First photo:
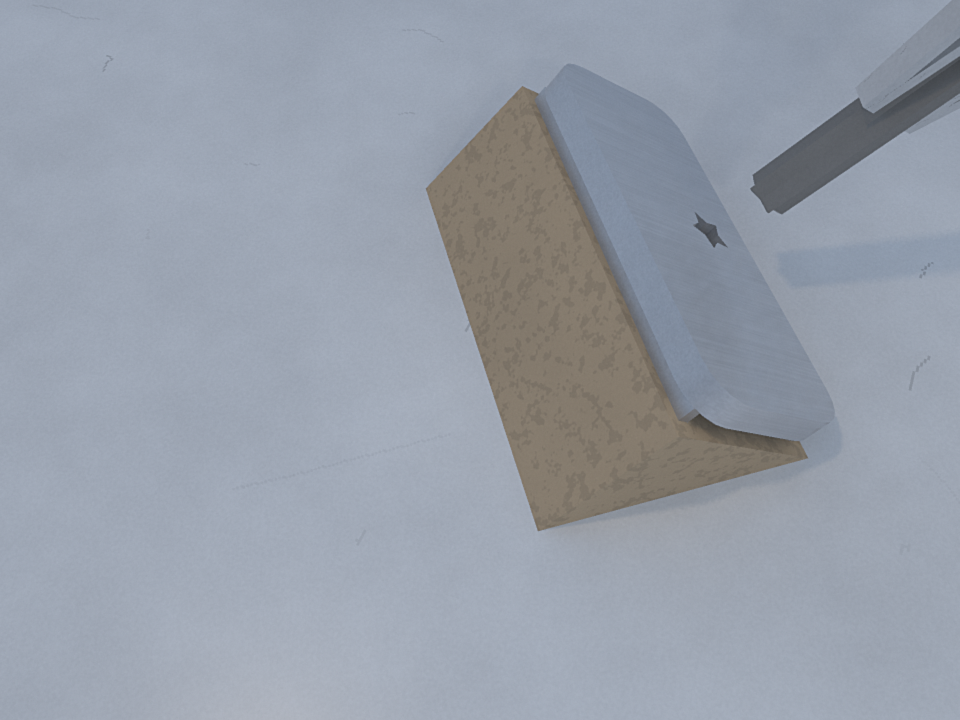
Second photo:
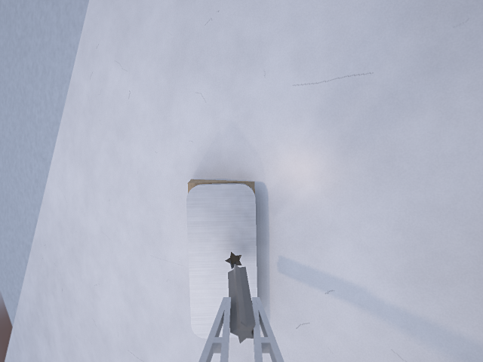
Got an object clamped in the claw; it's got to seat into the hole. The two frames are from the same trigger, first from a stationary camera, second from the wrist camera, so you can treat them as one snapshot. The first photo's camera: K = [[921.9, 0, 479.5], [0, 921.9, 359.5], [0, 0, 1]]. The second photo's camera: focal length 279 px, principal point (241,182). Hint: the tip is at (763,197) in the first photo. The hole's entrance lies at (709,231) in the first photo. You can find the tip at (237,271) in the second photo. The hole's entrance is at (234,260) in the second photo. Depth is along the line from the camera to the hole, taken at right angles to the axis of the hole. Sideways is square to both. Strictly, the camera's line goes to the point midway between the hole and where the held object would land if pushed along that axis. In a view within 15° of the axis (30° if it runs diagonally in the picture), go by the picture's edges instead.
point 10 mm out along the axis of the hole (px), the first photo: (740,203)
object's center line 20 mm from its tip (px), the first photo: (838,144)
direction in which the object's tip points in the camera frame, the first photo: [-0.63, 0.47, 0.61]
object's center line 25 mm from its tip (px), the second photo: (240,295)
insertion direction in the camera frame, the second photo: [-0.03, -0.08, 1.00]
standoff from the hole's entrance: 15 mm
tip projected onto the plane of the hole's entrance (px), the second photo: (237,262)
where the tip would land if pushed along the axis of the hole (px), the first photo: (716,238)
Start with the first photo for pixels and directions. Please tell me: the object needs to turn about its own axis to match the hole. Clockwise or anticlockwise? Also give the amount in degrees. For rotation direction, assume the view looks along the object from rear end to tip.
anticlockwise, 1.3 deg
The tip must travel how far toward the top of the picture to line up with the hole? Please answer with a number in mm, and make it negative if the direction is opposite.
3
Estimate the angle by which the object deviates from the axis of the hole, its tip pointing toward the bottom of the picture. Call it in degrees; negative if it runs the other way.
-6.5
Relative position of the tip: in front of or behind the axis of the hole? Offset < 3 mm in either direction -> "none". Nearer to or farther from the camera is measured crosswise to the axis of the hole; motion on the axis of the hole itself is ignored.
none
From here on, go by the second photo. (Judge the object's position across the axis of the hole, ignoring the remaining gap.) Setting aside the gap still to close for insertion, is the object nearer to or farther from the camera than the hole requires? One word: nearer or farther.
farther
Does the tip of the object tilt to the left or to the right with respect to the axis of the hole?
left
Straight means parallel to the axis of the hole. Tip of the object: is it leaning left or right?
Left.
